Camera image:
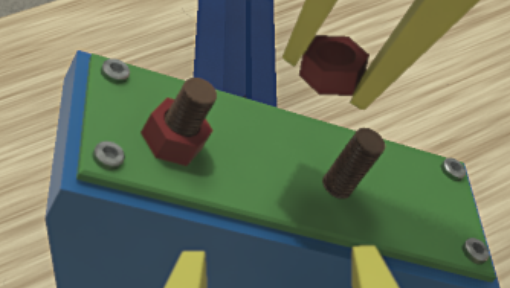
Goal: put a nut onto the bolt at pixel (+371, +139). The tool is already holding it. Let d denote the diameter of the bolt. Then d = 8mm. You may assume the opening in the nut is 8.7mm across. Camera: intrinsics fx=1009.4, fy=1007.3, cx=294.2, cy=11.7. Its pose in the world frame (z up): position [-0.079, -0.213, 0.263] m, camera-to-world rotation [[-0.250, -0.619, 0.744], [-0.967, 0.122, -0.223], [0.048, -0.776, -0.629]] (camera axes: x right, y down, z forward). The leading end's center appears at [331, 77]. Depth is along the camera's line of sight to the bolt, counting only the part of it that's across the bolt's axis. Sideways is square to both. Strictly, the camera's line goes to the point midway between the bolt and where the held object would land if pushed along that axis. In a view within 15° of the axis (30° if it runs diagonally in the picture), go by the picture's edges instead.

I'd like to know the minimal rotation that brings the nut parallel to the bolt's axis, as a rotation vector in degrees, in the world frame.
[18, -6, -1]
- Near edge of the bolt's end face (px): [365, 148]

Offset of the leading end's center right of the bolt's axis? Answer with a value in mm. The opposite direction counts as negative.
-15.3

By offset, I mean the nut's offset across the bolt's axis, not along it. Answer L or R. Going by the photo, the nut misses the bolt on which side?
L

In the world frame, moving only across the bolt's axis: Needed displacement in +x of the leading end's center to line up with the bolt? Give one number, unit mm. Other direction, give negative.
-5.6
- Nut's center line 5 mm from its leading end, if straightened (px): [342, 62]

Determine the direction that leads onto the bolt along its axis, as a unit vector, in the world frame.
[0.07, 0.40, -0.92]
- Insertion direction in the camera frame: [-0.44, 0.72, 0.54]

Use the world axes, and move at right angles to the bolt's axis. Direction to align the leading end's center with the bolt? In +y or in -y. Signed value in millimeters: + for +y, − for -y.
-13.8
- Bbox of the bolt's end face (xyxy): [356, 126, 385, 152]
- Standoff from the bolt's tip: 11.3 mm
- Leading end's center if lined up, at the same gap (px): [395, 106]
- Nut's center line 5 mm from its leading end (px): [335, 59]
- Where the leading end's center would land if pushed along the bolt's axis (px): [308, 111]

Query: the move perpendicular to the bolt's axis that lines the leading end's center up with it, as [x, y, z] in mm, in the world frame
[-5.6, -13.8, -6.4]
